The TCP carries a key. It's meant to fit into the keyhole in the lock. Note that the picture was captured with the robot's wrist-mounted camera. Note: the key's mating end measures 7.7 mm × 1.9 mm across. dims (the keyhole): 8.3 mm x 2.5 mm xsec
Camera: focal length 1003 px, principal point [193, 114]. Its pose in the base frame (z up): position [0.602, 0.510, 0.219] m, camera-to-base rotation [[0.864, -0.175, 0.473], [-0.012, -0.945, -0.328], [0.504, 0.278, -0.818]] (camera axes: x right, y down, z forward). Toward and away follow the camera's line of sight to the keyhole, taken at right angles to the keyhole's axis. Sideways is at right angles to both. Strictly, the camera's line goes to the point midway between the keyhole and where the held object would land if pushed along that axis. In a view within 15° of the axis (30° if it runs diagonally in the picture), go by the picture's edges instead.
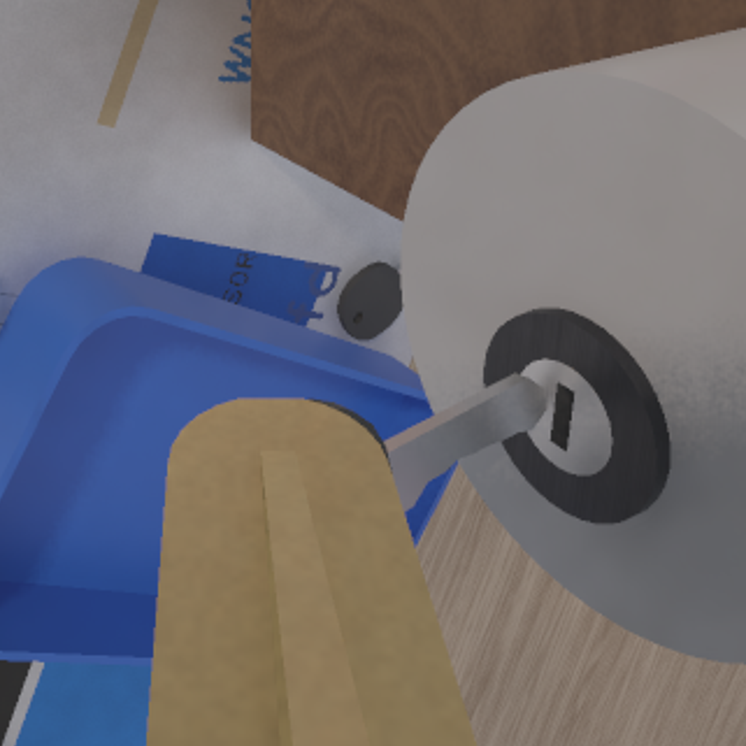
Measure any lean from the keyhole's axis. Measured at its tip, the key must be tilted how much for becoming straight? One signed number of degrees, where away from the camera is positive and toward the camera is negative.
-4°
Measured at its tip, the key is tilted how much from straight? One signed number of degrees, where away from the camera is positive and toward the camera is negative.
+4°
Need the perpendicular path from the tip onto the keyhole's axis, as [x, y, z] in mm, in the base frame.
[0.0, -1.2, 2.9]
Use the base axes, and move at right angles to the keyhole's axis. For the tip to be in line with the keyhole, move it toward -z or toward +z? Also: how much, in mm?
2.9 mm +z
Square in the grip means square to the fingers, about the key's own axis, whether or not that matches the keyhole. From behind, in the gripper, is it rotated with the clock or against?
against
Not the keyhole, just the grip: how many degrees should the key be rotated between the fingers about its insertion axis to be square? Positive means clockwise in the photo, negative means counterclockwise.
13°
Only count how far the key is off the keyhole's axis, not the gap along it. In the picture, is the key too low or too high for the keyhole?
It's too high in the picture.
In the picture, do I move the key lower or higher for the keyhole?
Move it lower in the picture.
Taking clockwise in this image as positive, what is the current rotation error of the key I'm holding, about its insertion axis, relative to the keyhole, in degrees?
-11°
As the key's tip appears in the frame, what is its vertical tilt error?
Tip tilted up
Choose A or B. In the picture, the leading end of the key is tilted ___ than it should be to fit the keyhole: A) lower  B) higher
B
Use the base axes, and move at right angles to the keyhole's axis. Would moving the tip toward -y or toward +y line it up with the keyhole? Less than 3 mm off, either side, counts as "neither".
neither
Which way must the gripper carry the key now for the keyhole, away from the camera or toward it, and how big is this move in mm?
Toward the camera, 1.1 mm.
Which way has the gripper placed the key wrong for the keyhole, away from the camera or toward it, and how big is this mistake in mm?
Away from the camera, 1.1 mm.
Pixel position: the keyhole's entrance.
[562, 416]
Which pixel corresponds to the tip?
[540, 397]
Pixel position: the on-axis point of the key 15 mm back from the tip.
[454, 444]
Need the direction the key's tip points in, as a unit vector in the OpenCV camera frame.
[0.82, -0.20, 0.54]
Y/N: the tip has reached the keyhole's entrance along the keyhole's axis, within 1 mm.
Yes
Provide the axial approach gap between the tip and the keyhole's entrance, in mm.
0.6
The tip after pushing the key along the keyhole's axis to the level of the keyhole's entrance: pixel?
[543, 395]
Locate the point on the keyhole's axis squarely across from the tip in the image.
[558, 418]
